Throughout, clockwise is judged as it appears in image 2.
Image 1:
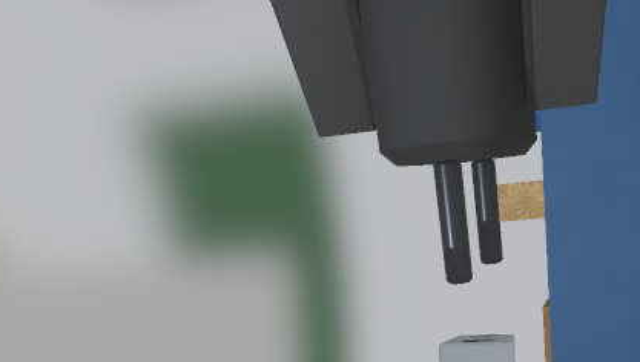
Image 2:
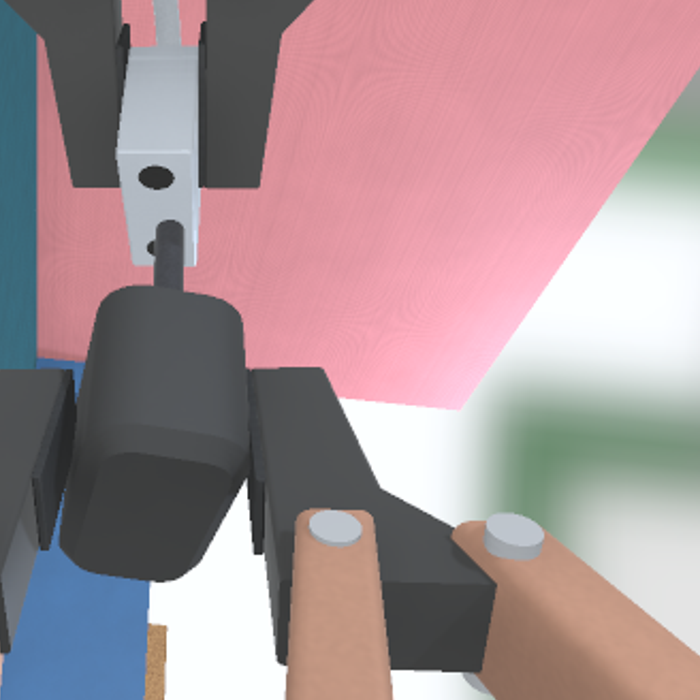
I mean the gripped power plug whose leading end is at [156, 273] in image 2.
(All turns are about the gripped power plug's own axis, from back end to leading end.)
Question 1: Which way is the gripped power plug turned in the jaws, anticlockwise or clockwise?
clockwise

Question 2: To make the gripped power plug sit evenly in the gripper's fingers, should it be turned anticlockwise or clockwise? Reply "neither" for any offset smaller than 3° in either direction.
anticlockwise
